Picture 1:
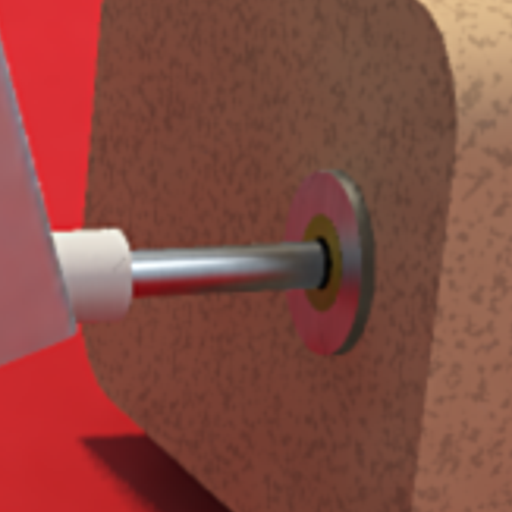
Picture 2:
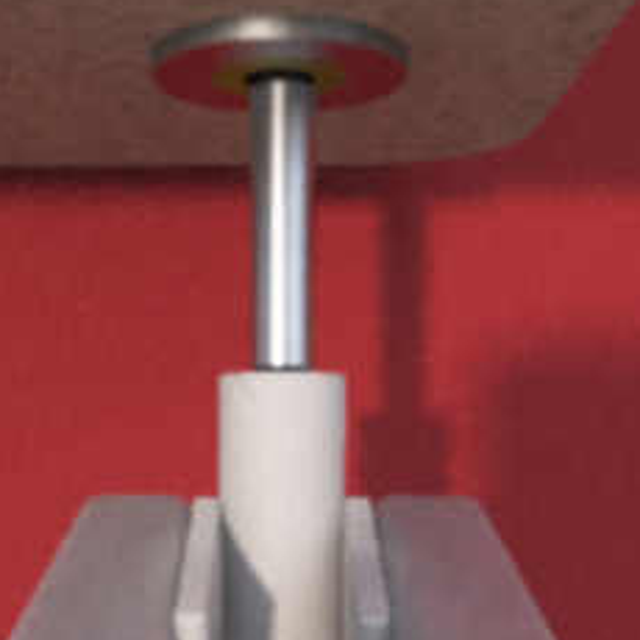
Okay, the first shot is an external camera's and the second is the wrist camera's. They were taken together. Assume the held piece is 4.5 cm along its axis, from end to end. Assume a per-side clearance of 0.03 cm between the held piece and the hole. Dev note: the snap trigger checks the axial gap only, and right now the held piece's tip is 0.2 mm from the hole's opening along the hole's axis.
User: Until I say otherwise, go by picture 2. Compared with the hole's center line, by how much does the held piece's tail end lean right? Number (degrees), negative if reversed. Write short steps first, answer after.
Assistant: Tip at [283, 81]
30 mm back along its center line: [282, 569]
If it were straight, that would be at [285, 569]
The difference has a component of 3.6 px left
At about 15.97 px/mm, that's 3.6 / 15.97 = 0.2 mm
Its tail end leans asin(0.2 / 30) = 0° that way
Answer: 0
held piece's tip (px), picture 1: [320, 264]
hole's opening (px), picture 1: [321, 263]
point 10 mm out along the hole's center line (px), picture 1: [208, 269]
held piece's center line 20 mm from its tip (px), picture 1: [93, 276]
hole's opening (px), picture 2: [279, 78]
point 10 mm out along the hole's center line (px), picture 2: [280, 243]
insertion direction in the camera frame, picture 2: [-0.01, -1.00, -0.06]
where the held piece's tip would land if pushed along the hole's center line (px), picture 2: [283, 78]
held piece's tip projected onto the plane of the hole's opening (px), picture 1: [322, 264]
